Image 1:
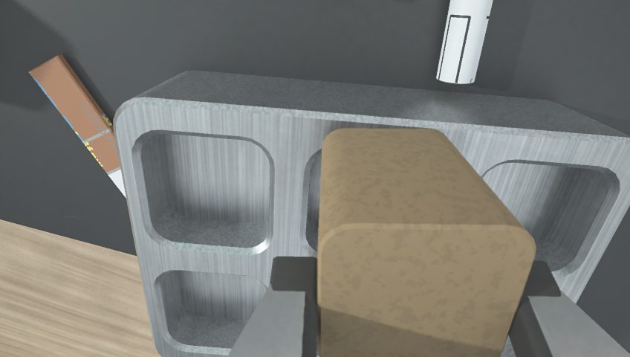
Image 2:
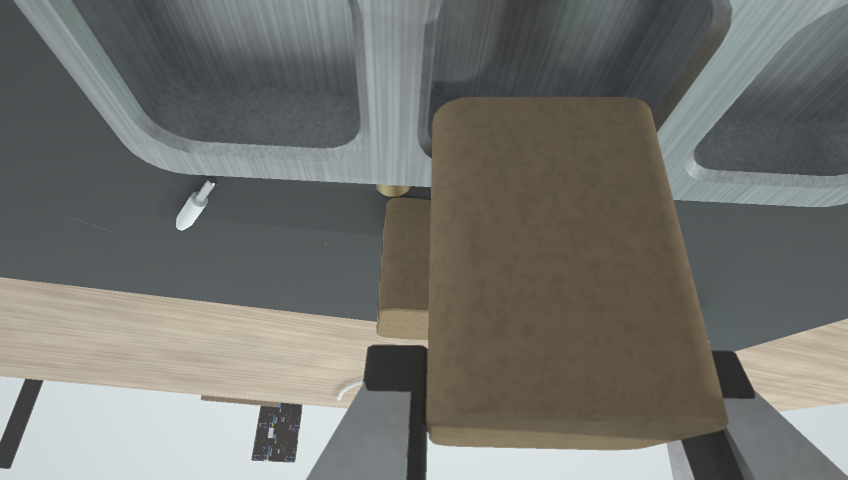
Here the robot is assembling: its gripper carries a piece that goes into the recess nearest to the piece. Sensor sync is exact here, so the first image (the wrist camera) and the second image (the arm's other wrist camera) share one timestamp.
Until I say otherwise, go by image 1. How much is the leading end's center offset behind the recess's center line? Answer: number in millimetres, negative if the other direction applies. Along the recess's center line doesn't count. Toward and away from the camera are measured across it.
-12
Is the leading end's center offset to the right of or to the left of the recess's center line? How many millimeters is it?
right, 6 mm
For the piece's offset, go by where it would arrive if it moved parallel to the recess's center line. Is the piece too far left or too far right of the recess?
right
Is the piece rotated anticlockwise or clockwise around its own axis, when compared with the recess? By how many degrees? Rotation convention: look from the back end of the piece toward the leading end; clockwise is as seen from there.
anticlockwise, 4.6 deg
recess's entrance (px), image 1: [369, 211]
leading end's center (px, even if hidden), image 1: [381, 185]
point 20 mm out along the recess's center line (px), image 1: [376, 247]
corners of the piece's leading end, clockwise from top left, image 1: [324, 129], [449, 130], [431, 234], [323, 232]
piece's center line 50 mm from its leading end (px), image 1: [416, 306]
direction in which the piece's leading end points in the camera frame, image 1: [0.03, -0.45, 0.89]
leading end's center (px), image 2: [527, 163]
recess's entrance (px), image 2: [550, 95]
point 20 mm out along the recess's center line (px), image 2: [562, 187]
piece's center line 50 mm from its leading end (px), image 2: [552, 432]
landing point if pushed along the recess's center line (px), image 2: [525, 141]
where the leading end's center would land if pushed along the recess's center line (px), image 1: [379, 177]
